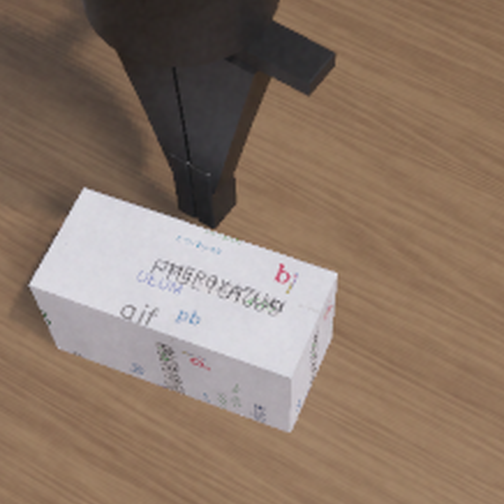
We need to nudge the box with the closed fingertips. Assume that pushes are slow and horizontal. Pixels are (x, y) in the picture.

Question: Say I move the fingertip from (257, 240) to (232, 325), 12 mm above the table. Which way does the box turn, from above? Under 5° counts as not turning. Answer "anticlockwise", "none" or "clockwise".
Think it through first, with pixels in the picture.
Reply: In the picture, it goes mostly down.
The center of mass is at (189, 313). Projected to the push's height, it's at (192, 328).
The push's line passes right of the center of mass.
Pushing down, right of the center of mass, turns it clockwise.
Answer: clockwise
